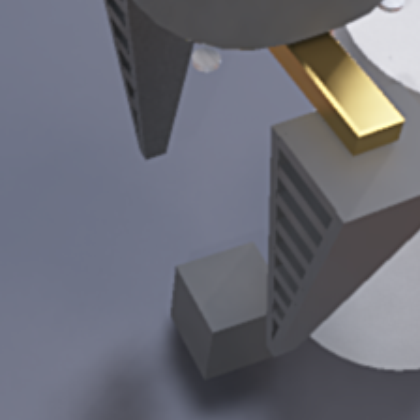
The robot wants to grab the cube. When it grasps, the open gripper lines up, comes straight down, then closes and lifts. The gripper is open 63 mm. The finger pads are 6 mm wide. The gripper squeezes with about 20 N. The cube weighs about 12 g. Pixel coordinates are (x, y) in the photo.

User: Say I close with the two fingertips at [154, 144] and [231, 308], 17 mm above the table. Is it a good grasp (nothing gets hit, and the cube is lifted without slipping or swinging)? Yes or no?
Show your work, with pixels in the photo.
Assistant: Way in: a finger hits the cube at [249, 302].
Answer: No
